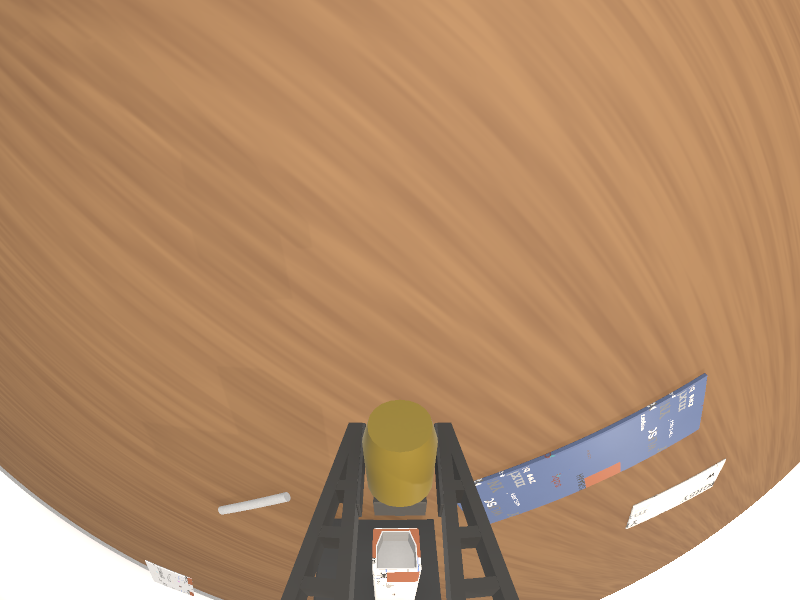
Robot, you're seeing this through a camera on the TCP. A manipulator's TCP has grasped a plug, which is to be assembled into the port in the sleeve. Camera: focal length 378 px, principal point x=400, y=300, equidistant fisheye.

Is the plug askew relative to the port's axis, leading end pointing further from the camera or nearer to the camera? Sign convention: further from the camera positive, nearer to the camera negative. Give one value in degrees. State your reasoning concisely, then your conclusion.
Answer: If it were straight, the plug would be seen about 32° from end-on
It's seen about 28° from end-on
Its back end leans 32 - 28 = 4° nearer to the camera, so its leading end points further from the camera
Answer: 4
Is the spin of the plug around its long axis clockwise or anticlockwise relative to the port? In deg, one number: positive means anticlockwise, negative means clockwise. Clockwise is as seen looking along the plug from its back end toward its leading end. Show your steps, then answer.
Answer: Across its leading end, its midline runs from x=375, y=492 to x=424, y=492
Matched to the port, that would run from x=375, y=492 to x=424, y=491
So it's rolled about 1° clockwise
Answer: -1
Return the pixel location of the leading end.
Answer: x=400, y=492
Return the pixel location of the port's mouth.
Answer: x=396, y=549
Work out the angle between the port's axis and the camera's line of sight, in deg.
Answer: 24
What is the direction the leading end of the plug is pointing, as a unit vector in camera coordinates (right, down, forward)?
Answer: [0.00, 0.84, 0.55]
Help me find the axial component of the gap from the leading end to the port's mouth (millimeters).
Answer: 40.9
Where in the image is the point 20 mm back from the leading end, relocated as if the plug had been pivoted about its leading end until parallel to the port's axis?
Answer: x=402, y=449
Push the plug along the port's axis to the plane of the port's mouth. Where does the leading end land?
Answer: x=396, y=549
